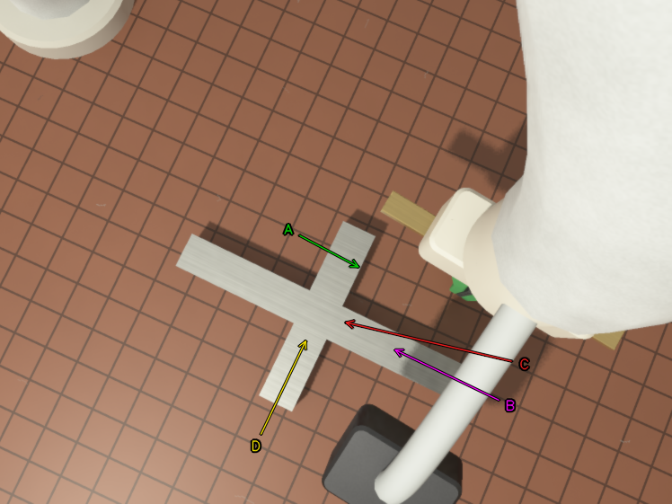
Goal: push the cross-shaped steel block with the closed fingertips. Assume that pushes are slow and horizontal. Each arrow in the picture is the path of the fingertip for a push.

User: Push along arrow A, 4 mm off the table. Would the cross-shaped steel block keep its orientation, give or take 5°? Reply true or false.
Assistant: false
